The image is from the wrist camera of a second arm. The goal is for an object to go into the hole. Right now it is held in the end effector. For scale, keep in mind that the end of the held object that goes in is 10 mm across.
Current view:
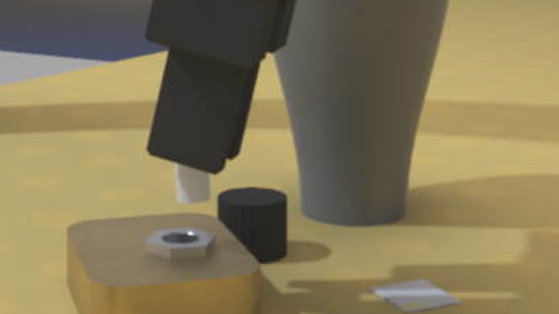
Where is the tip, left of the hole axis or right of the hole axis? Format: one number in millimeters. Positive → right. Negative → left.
3.9
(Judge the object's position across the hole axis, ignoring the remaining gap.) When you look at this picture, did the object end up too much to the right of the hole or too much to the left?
right
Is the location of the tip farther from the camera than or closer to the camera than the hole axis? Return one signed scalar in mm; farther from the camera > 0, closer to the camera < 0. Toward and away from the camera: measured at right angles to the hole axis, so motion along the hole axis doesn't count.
1.5
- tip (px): [193, 198]
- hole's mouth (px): [181, 237]
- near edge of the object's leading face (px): [194, 203]
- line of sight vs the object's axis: 76 deg
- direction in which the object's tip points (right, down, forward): [0.05, 1.00, 0.03]
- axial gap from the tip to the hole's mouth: 11.2 mm
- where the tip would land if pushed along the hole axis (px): [194, 236]
